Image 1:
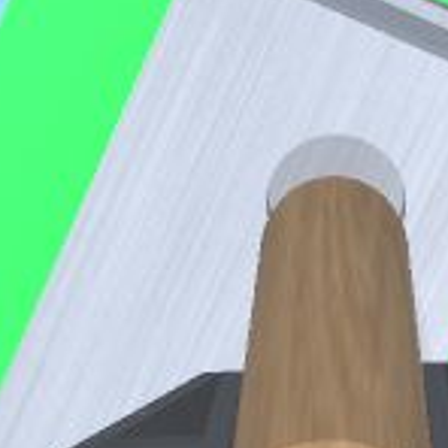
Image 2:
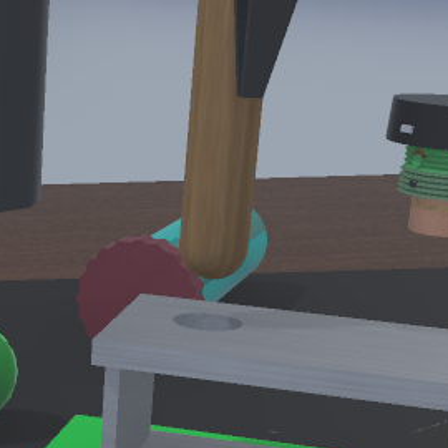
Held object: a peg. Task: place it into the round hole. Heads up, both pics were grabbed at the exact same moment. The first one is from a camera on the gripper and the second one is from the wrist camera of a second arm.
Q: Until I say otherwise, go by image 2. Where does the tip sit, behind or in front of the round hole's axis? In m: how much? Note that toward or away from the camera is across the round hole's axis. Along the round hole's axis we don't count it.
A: In front, 0.0002 m

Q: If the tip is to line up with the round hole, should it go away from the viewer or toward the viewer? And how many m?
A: Away, 0.0002 m
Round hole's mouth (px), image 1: (336, 203)
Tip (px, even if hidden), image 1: (334, 228)
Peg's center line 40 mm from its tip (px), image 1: (332, 388)
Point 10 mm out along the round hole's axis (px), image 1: (335, 233)
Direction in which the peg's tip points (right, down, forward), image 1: [0.00, -0.14, 0.99]
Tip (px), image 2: (210, 278)
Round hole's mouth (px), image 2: (207, 321)
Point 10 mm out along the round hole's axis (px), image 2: (211, 273)
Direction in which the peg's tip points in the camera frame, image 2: [-0.06, 0.93, 0.38]
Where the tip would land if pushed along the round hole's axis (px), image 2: (207, 321)
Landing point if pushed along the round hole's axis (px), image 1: (334, 201)
